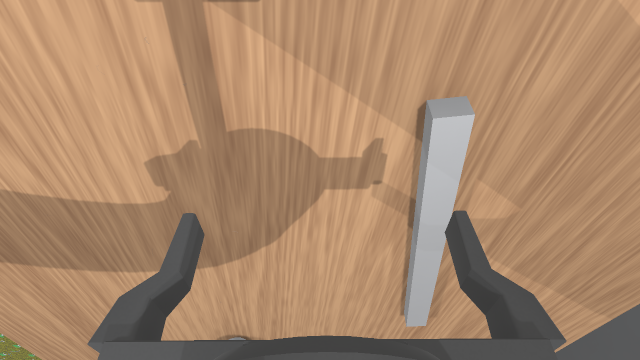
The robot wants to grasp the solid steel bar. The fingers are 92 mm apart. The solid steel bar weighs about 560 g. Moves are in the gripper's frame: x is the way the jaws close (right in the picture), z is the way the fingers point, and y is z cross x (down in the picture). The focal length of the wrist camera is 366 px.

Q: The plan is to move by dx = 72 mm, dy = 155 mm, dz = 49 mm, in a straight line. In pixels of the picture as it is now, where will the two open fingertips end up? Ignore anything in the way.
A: [359, 288] and [478, 287]

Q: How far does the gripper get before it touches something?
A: All the way
